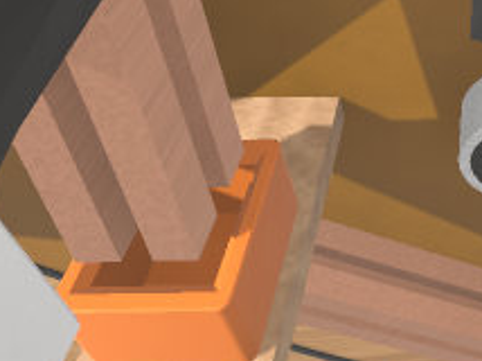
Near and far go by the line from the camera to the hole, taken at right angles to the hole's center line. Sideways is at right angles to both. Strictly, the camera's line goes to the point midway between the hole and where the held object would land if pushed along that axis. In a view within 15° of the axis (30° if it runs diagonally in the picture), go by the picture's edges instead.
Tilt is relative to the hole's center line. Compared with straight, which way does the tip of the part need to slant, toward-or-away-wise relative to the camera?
Away from the camera
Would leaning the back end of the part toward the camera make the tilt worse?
No
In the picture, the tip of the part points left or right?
left
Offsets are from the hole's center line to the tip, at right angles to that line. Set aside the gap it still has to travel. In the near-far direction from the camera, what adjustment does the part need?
Move it farther from the camera.
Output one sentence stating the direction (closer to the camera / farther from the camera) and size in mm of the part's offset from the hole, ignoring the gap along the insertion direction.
The part is 3.4 mm closer to the camera.
